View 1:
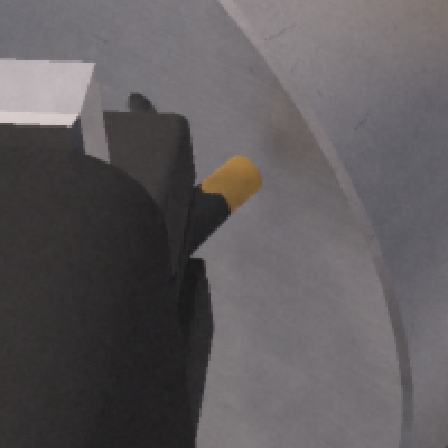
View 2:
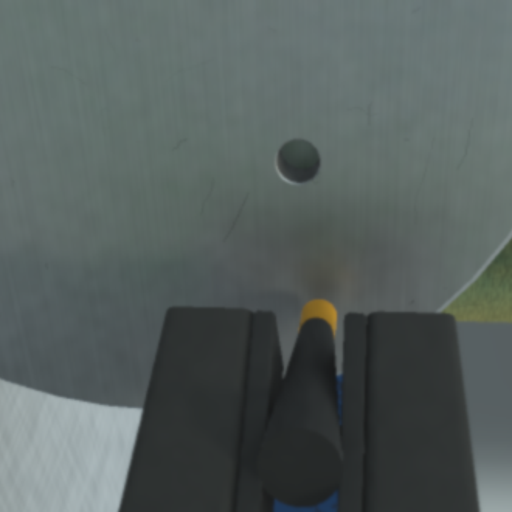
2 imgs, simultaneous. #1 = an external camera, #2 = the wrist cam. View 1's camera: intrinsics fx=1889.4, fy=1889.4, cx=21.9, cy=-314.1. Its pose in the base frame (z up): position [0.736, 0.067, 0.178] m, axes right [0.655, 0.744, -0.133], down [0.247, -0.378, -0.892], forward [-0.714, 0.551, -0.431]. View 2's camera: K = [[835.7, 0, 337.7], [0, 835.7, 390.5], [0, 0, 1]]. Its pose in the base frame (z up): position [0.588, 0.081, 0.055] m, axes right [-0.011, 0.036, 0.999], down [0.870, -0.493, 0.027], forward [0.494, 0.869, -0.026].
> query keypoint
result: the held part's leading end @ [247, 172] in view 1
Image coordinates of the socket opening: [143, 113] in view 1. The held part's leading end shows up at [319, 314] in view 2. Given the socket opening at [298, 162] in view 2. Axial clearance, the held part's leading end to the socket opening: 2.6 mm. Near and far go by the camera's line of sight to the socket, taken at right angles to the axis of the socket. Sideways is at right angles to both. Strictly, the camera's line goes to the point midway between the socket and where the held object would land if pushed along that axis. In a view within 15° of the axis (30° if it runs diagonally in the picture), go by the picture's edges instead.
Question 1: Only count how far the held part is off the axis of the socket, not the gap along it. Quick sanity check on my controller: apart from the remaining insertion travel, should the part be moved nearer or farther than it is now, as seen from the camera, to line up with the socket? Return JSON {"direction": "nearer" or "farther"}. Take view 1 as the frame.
{"direction": "farther"}
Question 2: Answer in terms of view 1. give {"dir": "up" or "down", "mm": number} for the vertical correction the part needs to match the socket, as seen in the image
{"dir": "up", "mm": 11.2}
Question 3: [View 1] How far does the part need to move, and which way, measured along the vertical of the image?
11.2 mm toward the top
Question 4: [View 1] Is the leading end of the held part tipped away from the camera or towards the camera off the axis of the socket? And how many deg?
0 degrees
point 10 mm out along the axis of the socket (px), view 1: [78, 163]
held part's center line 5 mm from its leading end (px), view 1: [214, 200]
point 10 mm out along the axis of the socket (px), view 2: [290, 193]
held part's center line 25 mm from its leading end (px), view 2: [303, 438]
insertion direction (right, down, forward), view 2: [0.04, -0.54, 0.84]
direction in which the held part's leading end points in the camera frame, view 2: [0.04, -0.53, 0.85]
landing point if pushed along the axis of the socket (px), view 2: [320, 304]
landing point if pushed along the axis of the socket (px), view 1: [264, 158]
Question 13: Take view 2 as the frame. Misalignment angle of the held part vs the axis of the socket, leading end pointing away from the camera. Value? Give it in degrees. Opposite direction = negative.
1
